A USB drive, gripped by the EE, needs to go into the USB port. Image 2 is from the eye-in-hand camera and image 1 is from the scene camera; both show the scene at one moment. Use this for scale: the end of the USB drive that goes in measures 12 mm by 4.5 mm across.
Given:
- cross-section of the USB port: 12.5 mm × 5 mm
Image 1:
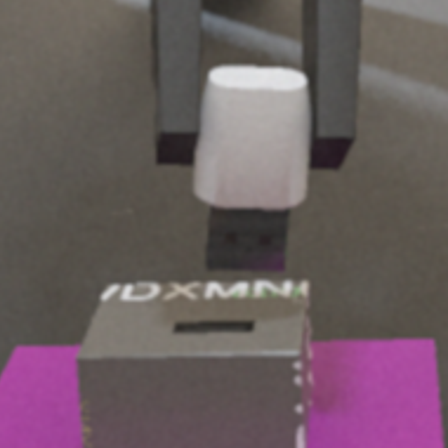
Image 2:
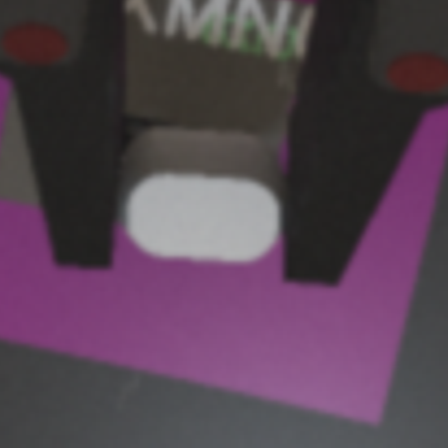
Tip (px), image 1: (244, 265)
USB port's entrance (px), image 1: (214, 326)
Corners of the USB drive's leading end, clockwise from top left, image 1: (204, 257), (282, 259), (285, 273), (205, 271)
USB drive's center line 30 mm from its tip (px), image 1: (257, 83)
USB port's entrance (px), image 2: (164, 143)
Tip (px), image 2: (201, 148)
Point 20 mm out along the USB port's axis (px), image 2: (144, 148)
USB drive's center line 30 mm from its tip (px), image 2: (203, 215)
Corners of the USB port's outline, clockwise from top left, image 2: (117, 112), (219, 133), (211, 174), (108, 152)
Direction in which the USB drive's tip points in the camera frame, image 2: [0.02, -0.49, 0.87]
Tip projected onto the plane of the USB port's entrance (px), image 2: (207, 146)
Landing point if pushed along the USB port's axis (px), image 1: (247, 324)

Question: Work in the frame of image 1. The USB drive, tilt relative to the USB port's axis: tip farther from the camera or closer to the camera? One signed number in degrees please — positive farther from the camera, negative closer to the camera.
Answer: 9.6

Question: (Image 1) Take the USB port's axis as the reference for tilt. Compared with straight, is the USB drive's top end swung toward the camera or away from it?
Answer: The top end is swung toward the camera.

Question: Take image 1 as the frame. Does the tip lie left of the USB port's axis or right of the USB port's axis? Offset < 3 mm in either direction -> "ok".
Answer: Right

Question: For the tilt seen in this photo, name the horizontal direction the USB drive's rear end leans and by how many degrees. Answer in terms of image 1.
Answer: Right, 5.9°

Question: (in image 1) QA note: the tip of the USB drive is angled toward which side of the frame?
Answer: Left

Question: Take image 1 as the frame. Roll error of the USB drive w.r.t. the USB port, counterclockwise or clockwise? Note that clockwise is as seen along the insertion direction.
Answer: Counterclockwise

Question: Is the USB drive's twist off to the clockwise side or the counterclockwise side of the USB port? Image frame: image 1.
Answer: counterclockwise
